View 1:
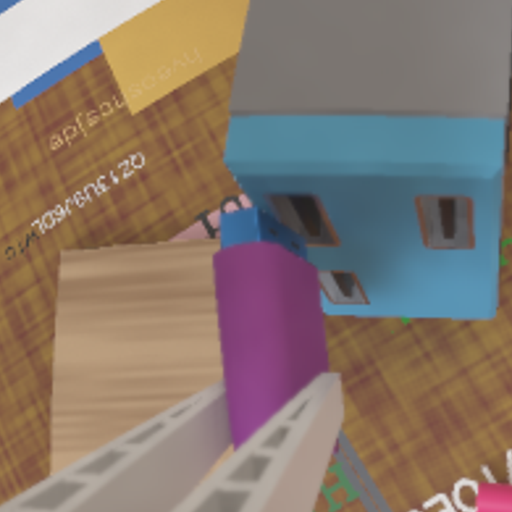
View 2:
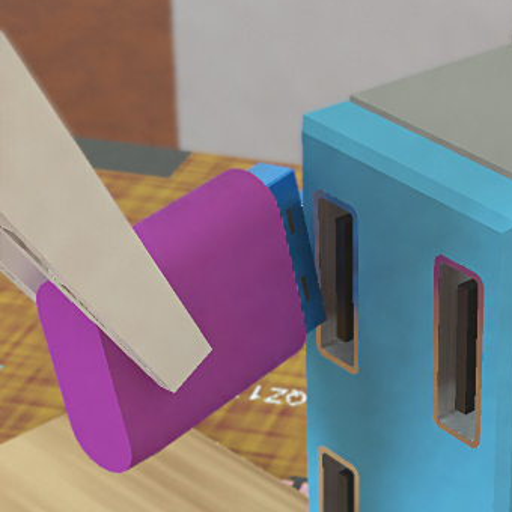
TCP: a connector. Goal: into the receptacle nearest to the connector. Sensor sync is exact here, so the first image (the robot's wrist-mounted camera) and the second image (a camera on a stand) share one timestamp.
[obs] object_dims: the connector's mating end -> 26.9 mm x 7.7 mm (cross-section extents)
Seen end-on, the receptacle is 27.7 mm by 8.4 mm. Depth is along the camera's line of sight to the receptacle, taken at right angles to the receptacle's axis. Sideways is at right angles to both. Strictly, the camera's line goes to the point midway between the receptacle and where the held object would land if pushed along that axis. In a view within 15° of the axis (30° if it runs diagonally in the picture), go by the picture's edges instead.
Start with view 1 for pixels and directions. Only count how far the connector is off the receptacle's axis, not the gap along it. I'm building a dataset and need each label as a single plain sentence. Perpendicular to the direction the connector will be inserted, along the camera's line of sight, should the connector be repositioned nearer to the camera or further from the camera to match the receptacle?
It should be repositioned further from the camera.
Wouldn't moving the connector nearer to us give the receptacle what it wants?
No
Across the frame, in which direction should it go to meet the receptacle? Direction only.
right
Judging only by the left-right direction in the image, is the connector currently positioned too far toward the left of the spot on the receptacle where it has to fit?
Yes
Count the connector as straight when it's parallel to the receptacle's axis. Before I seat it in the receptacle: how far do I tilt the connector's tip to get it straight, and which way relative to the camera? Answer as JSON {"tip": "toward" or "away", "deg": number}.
{"tip": "away", "deg": 2.6}
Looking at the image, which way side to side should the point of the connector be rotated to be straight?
Right
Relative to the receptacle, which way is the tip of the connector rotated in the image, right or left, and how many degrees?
Left, 11.2 degrees
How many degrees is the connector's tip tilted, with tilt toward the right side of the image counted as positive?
-11.2°
